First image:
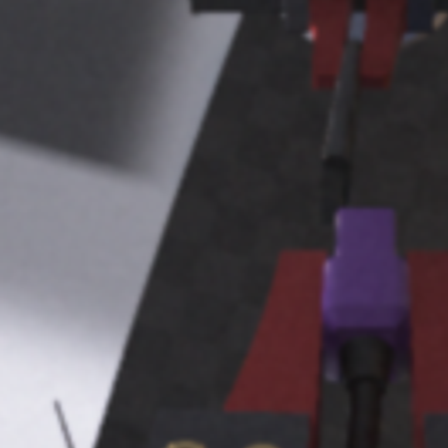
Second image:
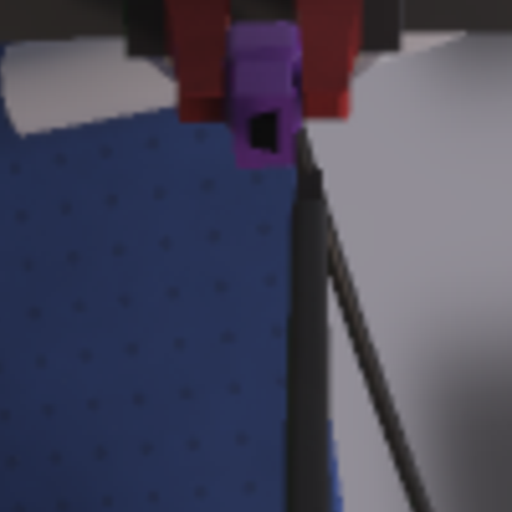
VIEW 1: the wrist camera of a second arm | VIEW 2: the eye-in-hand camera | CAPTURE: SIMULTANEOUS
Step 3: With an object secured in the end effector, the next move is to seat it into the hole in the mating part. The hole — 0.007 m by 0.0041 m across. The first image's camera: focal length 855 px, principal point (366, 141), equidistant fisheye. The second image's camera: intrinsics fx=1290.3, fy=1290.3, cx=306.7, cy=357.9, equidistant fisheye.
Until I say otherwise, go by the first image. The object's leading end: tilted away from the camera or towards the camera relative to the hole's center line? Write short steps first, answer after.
Leading end at (331, 211)
50 mm back along its center line: (348, 96)
If it were straight, that would be at (339, 78)
The difference has a component of 17.6 px away from the camera
At about 4.1 px/mm, that's 17.6 / 4.1 = 4.3 mm
Its tail end leans asin(4.3 / 50) = 5° that way, so its leading end points towards the camera
Answer: Towards
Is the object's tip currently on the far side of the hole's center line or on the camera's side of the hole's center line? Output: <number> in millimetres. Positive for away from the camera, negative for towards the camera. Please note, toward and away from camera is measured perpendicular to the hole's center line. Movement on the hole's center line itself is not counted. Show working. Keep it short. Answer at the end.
The first image: leading end at (331, 211), hole at (366, 238)
The second image: leading end at (308, 187), hole at (263, 131)
Let g be the gap along the axis, d the offset away from the first image's camera, and s the offset to the right in the first image
s ≈ -5.7 mm
In the first image it looks 4.6 mm out along the axis: 0.6 g - 0.8 d - 0.03 s = 4.6
In the second image it looks 7.4 mm out along the axis: 0.44 g + 0.9 d + 0.04 s = 7.4
Solving: g = 11.3 mm, d = 2.9 mm
Answer: 2.9
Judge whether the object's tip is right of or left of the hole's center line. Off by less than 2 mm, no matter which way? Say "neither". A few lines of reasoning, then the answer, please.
Leading end at (331, 211), hole at (366, 238)
Gap along the axis ≈ 11.3 mm
Pushed straight in, it lands at (328, 252)
Its miss has a component of 37.4 px left
Scale that way ≈ 6.54 px/mm
Offset = 37.4 / 6.54 = 5.7 mm
Answer: Left
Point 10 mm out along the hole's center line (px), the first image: (366, 202)
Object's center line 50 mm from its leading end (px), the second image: (307, 461)
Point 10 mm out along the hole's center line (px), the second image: (264, 165)
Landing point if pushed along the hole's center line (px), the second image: (306, 148)
